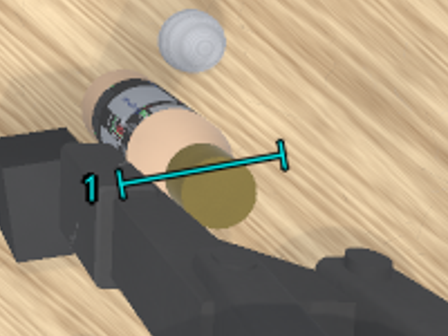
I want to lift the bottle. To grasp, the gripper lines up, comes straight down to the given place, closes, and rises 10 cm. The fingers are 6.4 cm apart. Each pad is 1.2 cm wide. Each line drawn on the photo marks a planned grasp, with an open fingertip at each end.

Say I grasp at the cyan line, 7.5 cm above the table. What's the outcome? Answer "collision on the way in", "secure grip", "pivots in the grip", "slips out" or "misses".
secure grip
